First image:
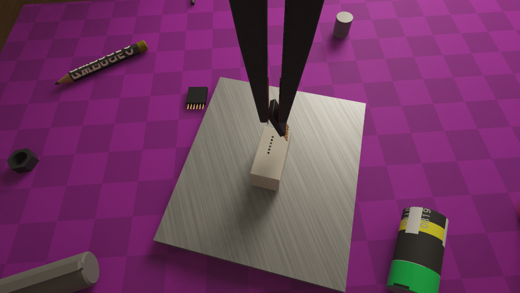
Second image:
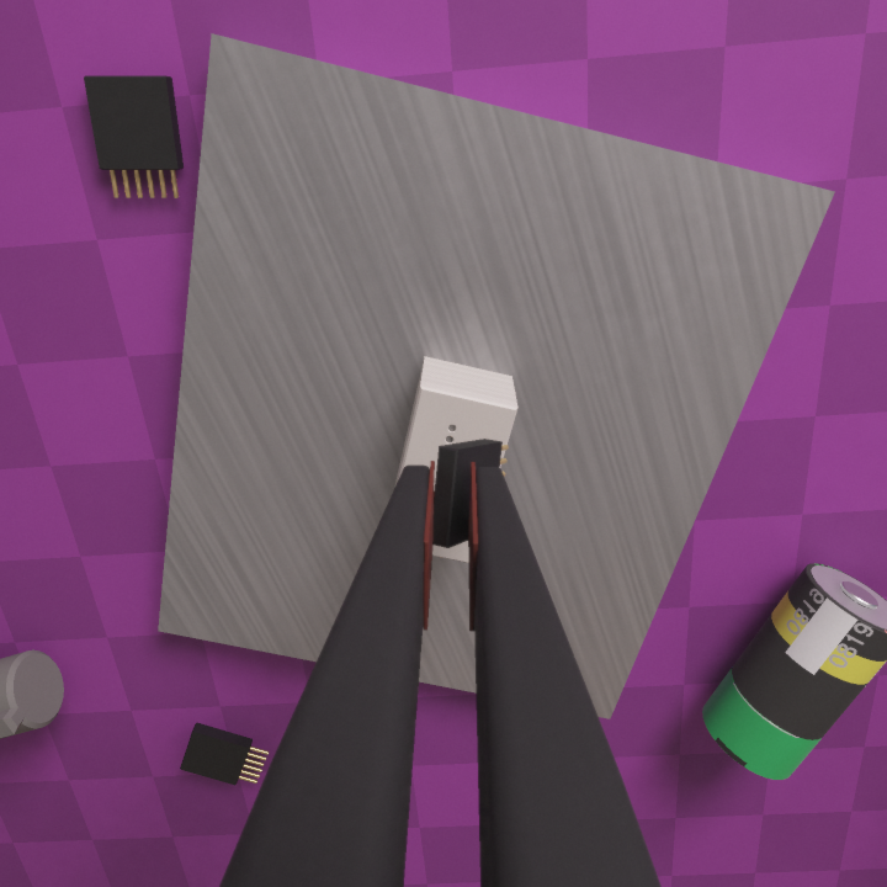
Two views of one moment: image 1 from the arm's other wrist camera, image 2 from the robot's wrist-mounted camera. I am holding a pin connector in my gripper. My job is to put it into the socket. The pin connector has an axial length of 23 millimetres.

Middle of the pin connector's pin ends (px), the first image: [287, 133]
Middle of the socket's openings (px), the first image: [270, 144]
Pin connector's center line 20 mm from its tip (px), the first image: [273, 111]
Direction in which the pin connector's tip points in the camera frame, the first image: [0.48, 0.66, 0.58]
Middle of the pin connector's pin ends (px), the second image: [502, 480]
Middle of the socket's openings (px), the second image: [445, 456]
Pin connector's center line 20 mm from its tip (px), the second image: [451, 495]
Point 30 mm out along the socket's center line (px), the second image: [441, 533]
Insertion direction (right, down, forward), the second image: [0.02, -0.41, 0.91]
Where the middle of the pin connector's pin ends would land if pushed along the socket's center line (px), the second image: [499, 451]
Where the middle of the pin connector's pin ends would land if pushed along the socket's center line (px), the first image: [286, 143]
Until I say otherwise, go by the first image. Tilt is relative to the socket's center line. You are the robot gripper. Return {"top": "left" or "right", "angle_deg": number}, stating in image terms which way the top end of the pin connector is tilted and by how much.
{"top": "left", "angle_deg": 29}
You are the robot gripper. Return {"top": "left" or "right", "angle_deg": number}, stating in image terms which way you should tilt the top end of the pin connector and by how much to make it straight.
{"top": "right", "angle_deg": 29}
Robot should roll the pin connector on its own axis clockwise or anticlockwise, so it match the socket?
clockwise
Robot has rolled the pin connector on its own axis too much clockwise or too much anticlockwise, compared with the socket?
anticlockwise
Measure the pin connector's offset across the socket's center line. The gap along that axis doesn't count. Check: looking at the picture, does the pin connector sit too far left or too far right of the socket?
Too far right
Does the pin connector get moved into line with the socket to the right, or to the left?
left
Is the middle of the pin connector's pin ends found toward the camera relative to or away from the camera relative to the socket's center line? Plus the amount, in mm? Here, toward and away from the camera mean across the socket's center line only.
Away, 1.8 mm
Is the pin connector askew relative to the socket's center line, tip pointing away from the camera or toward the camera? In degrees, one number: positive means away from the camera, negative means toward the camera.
-18
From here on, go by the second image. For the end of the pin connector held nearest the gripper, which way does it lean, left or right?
left
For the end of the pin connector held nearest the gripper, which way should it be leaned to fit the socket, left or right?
right
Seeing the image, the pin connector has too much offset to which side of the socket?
The right
